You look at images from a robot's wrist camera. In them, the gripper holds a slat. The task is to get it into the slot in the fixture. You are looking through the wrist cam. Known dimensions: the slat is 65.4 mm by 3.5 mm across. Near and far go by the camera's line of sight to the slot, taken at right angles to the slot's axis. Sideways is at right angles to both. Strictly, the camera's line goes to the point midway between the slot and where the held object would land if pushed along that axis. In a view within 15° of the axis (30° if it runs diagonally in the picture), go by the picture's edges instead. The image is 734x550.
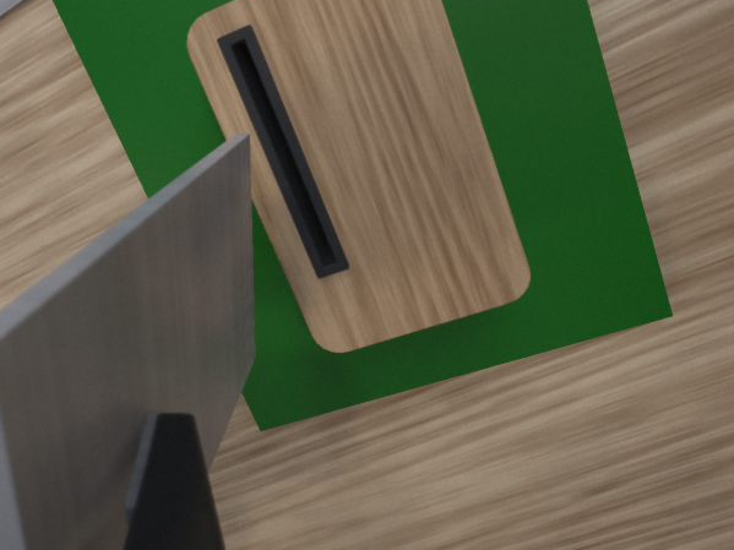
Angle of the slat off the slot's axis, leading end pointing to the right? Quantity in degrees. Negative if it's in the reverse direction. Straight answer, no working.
4
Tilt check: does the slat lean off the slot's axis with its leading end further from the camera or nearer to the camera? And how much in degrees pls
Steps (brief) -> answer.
Leading end at (246, 252)
50 mm back along its center line: (179, 359)
If it were straight, that would be at (201, 355)
The difference has a component of 13.6 px further from the camera
At about 4.62 px/mm, that's 13.6 / 4.62 = 2.9 mm
Its rear end leans asin(2.9 / 50) = 3° that way, so its leading end points nearer to the camera
=> nearer, 3°
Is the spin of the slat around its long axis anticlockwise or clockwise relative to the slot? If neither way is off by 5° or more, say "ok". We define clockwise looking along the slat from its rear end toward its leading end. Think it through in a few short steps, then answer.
Across its leading end, its midline runs from (240, 251) to (253, 252)
Matched to the slot, that would run from (241, 254) to (252, 250)
So it's rolled about 22° clockwise
=> clockwise
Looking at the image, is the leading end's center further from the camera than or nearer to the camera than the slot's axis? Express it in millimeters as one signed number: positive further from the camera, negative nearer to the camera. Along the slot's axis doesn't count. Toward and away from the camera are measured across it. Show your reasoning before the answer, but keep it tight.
Leading end at (246, 252), slot at (285, 159)
Gap along the axis ≈ 7.4 mm
Pushed straight in, it lands at (251, 242)
Its miss has a component of 90.1 px further from the camera
Scale that way ≈ 3.43 px/mm
Offset = 90.1 / 3.43 = 26.3 mm
=> 26.3
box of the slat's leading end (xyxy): [236, 133, 255, 357]
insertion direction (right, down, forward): [0.11, -0.27, 0.96]
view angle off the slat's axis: 28°
